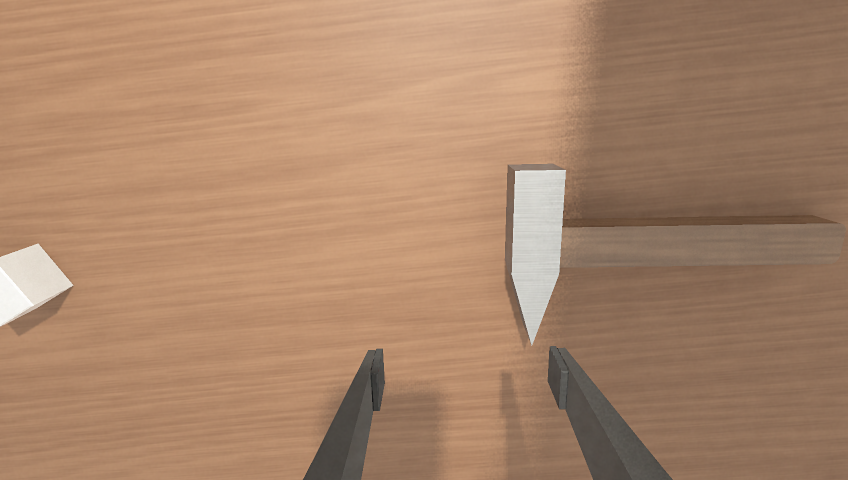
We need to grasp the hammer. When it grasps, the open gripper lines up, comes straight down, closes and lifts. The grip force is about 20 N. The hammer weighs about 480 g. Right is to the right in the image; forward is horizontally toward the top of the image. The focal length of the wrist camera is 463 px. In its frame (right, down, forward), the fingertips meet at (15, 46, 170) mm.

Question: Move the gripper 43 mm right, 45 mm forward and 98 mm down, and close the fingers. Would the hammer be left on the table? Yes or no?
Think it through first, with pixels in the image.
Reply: Open fingertips: (478, 194) and (590, 192)
Their height above the table: 23 mm
Way in: clear.
The fingers overlap it by 3 mm from their tips.
Width at the pads: 26 mm
Once gripped, the pads press on it head-on.
Weight: about 480 g
Center of mass: (546, 239), 30 mm horizontally from the middle of where it's gripped
The pads can hold that.
Answer: No

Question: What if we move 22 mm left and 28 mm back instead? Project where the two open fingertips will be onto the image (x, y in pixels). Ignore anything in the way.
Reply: (329, 428) and (485, 426)

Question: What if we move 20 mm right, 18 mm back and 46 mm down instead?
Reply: (437, 347) and (564, 346)

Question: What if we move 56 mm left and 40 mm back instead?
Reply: (244, 452) and (396, 451)

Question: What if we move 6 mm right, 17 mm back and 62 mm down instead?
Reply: (408, 329) and (527, 327)

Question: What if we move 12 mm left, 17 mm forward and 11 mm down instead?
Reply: (354, 310) and (512, 307)

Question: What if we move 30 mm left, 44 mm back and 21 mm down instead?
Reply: (322, 428) and (459, 427)

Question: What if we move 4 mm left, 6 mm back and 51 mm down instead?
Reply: (387, 317) and (513, 315)
